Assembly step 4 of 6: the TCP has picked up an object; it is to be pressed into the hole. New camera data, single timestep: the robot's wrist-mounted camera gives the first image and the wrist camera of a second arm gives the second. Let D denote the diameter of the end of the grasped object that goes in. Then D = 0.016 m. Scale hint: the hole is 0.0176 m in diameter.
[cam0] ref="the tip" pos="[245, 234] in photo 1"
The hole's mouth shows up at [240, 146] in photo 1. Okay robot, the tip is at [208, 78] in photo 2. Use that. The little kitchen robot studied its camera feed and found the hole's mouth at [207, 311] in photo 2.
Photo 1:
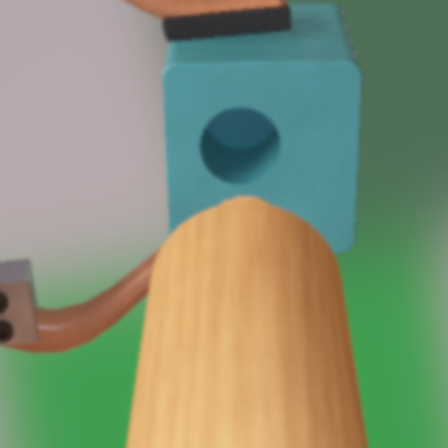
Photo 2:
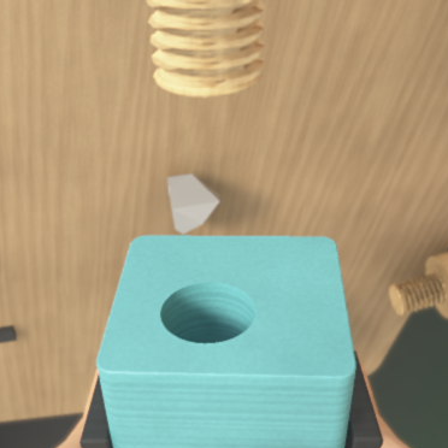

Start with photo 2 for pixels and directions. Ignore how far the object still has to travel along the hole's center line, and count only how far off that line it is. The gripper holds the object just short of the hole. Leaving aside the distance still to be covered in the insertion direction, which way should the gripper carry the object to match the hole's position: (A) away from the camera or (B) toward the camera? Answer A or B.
B

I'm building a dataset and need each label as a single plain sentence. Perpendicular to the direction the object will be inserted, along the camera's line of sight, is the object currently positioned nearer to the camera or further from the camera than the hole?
It is positioned further from the camera.
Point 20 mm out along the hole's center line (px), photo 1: [240, 181]
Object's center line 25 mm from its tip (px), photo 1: [246, 296]
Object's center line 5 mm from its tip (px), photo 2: [207, 42]
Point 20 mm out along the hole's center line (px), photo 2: [203, 217]
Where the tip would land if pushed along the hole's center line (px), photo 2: [217, 307]
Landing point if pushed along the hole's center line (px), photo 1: [245, 153]
